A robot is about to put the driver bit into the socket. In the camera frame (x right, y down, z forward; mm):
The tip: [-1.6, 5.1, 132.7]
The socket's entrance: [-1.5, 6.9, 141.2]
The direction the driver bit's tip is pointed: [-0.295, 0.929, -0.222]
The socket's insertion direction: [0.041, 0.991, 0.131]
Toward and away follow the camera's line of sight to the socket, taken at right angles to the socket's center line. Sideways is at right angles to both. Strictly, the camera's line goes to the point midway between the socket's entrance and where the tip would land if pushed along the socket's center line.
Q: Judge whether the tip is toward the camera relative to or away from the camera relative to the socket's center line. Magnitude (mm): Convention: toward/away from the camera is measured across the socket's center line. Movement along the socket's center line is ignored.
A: Toward, 8.2 mm
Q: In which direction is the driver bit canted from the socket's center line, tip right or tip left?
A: Left
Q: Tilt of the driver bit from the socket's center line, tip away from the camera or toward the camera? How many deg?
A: Toward, 20.9°
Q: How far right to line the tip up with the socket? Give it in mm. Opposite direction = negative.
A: +0.1
